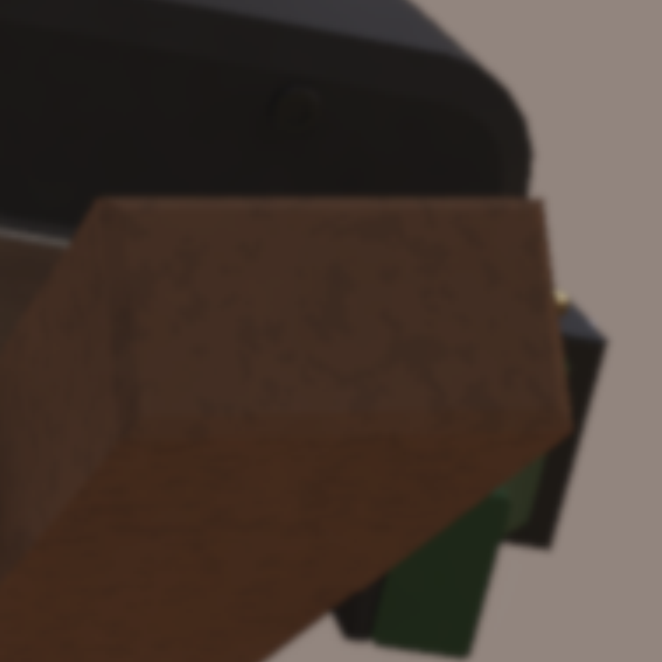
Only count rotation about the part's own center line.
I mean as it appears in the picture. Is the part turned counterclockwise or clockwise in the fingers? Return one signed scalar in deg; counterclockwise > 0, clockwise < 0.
11
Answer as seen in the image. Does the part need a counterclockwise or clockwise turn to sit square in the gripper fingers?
clockwise
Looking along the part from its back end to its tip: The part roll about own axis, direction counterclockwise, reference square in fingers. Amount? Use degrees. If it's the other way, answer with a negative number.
-11
